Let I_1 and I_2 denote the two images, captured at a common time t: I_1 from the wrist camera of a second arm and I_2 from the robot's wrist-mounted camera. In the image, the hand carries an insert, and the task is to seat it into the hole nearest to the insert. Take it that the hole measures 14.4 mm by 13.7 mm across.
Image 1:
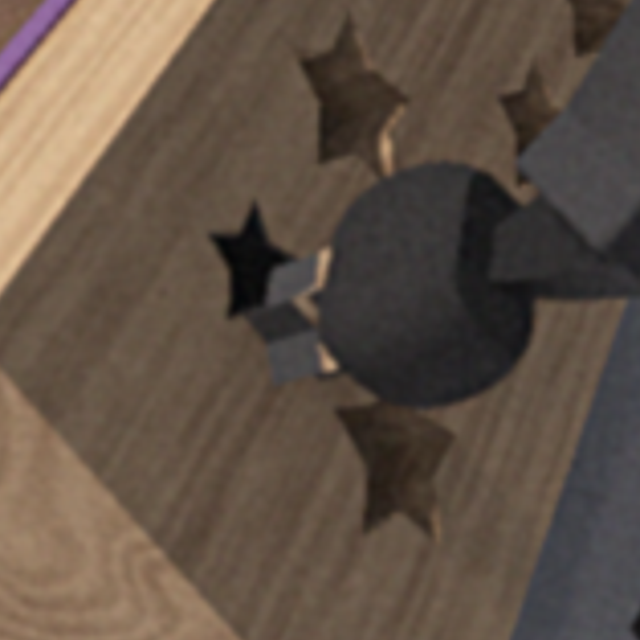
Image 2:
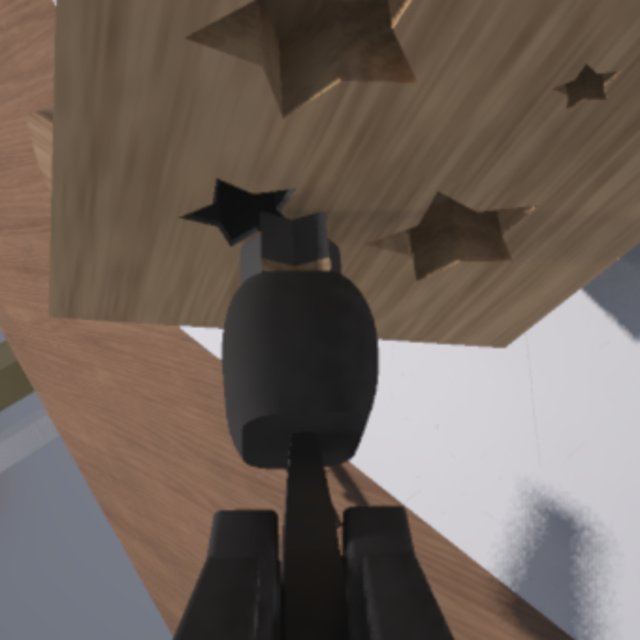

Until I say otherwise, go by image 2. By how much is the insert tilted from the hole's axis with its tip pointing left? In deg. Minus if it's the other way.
-0.6
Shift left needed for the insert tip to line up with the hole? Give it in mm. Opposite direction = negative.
6.0
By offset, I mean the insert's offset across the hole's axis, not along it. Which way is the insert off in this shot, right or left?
It's off to the right.
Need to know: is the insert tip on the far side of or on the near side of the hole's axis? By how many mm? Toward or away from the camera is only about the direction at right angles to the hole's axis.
5.0 mm to the far side
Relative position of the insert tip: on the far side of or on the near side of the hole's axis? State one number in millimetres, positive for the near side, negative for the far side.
-5.0
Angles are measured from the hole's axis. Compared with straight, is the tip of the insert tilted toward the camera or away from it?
The tip is tilted 3.5° away from the camera.
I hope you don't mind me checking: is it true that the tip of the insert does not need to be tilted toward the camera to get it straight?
No
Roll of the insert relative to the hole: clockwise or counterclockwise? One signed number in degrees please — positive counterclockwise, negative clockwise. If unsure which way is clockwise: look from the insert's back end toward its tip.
13.4
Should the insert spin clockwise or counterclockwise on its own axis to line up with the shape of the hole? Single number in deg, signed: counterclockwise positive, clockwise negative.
-13.4
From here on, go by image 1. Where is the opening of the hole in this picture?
(256, 269)
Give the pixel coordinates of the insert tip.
(284, 332)
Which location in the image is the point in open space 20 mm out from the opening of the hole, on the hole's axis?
(395, 228)
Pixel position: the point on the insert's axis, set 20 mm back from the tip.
(425, 286)
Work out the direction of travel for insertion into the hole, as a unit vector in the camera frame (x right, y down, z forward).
[-0.77, 0.23, 0.60]
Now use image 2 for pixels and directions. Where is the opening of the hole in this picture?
(244, 213)
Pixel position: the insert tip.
(290, 236)
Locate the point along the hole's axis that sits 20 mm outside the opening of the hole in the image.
(248, 355)
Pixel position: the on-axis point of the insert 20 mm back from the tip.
(297, 368)
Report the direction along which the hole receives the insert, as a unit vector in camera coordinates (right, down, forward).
[-0.08, -0.89, 0.45]
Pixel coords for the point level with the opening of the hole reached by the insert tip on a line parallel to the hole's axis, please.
(290, 232)
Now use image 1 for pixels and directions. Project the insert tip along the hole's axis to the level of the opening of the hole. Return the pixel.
(281, 333)
